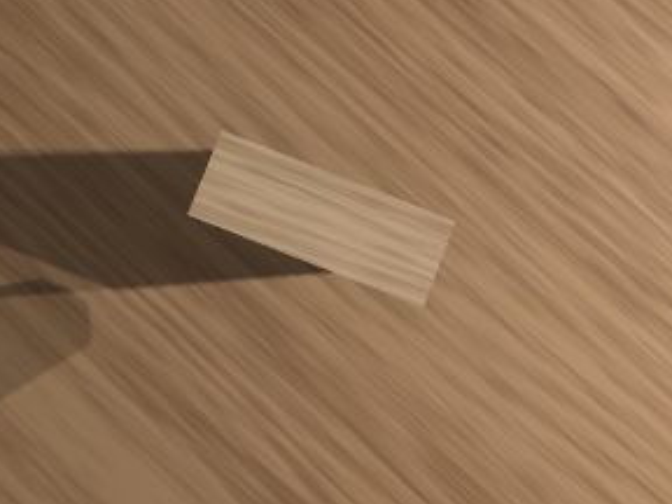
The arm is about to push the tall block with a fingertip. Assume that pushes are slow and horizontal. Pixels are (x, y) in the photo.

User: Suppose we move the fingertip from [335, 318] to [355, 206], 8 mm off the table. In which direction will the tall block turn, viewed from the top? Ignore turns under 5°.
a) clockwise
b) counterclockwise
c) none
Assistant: b
